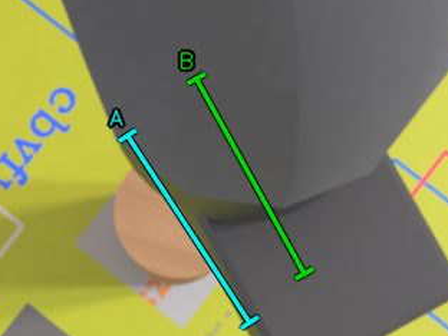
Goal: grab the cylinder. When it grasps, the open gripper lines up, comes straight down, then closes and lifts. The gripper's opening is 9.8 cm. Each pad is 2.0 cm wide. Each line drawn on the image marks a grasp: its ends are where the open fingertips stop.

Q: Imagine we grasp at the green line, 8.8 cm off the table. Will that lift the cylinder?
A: No
